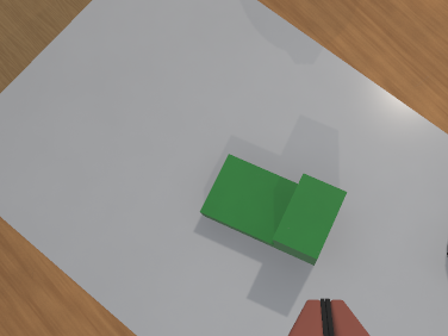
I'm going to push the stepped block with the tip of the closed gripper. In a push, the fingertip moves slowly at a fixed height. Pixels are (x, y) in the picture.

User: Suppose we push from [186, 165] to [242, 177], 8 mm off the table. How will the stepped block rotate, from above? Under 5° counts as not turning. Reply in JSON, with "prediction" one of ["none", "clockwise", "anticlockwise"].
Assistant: {"prediction": "clockwise"}
